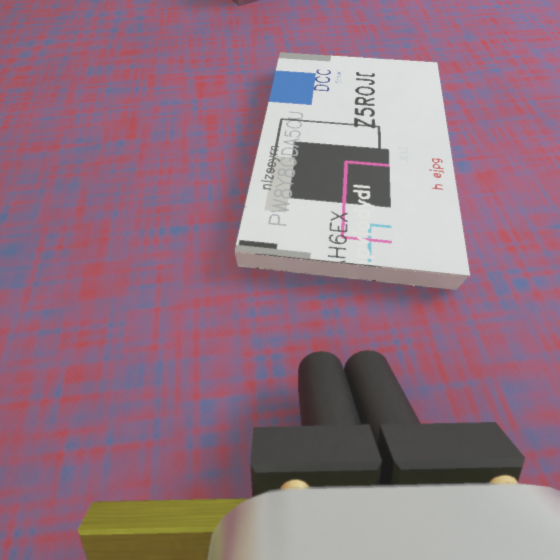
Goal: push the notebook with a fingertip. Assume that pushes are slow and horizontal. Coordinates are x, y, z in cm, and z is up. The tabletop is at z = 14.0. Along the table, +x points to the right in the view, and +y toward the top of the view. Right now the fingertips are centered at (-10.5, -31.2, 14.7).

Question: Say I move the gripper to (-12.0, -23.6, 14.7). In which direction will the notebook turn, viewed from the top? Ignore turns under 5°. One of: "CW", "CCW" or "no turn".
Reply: CW
